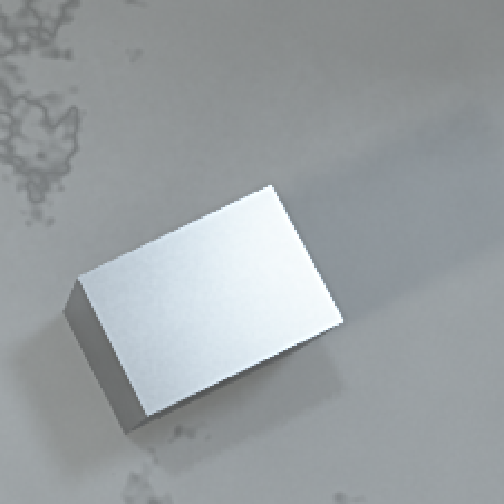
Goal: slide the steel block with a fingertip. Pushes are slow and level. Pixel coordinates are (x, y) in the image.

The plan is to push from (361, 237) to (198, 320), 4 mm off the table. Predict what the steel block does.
It slides along with almost no turn.
